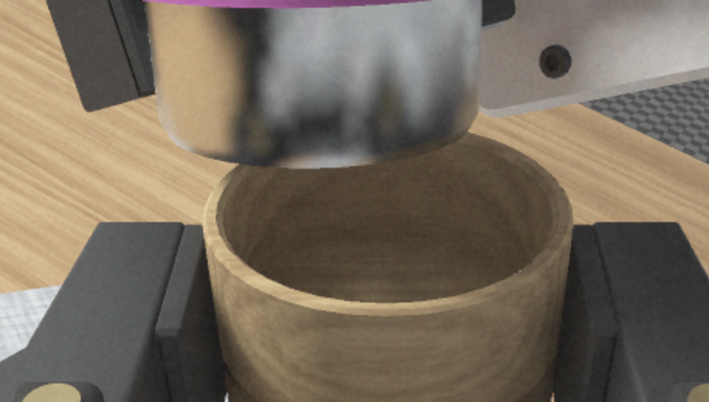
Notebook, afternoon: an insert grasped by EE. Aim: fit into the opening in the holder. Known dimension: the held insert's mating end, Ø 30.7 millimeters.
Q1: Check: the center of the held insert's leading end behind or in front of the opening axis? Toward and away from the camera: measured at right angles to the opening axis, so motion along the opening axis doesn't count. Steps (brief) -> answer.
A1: Tip at [321, 122], opening at [388, 203]
Gap along the axis ≈ 7.7 mm
Pushed straight in, it lands at [324, 191]
Its miss has a component of 13.2 px away from the viewer
Scale that way ≈ 4.97 px/mm
Offset = 13.2 / 4.97 = 2.7 mm
Answer: Behind
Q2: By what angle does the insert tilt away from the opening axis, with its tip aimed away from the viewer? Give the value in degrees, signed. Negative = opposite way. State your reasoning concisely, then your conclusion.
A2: Tip at [321, 122]
10 mm back along its center line: [316, 15]
If it were straight, that would be at [315, 21]
The difference has a component of 7.4 px away from the viewer
At about 3.97 px/mm, that's 7.4 / 3.97 = 1.9 mm
Its back end leans asin(1.9 / 10) = 11° that way, so its tip points toward the viewer
Answer: -11
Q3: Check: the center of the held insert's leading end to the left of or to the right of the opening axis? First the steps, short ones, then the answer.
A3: Tip at [321, 122], opening at [388, 203]
Gap along the axis ≈ 7.7 mm
Pushed straight in, it lands at [324, 191]
Its miss has a component of 62.8 px to the left
Scale that way ≈ 9.88 px/mm
Offset = 62.8 / 9.88 = 6.4 mm
Answer: Left
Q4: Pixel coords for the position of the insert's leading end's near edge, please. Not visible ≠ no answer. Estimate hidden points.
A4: [317, 168]
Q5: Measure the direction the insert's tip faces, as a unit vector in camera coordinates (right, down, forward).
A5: [0.01, 0.88, 0.47]
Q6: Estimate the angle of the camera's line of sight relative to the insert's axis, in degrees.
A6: 75°
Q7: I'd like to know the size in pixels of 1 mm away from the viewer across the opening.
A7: 5.1
